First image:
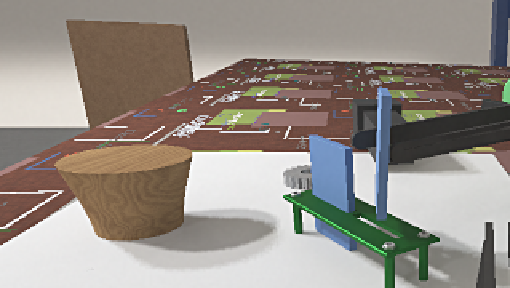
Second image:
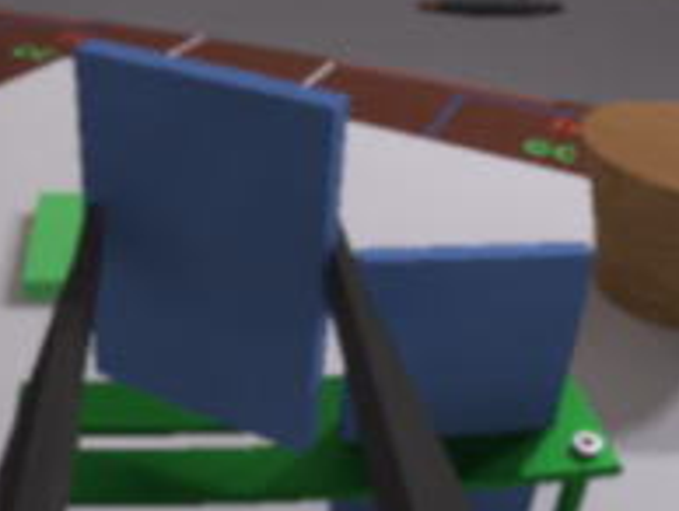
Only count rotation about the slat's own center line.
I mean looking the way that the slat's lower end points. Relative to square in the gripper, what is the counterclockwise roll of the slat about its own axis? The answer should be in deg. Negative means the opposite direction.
-31

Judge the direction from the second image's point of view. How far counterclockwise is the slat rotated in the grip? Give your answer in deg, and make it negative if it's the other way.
-31

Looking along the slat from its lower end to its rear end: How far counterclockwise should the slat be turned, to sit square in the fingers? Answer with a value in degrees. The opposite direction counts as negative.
-31

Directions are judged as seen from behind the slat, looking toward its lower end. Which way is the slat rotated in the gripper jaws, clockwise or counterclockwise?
clockwise
